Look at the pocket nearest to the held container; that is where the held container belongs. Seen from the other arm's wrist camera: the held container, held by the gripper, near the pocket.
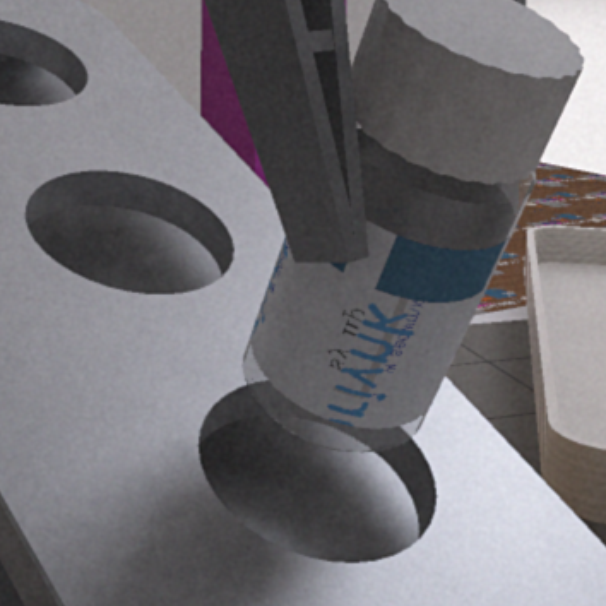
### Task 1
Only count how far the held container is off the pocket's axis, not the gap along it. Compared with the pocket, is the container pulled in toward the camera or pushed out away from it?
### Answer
Pushed out

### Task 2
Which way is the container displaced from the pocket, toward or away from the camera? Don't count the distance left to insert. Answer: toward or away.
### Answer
away

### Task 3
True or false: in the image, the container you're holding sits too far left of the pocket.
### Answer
True

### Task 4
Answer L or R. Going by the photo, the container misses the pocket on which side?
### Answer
L

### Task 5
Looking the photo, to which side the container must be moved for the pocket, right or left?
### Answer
Right
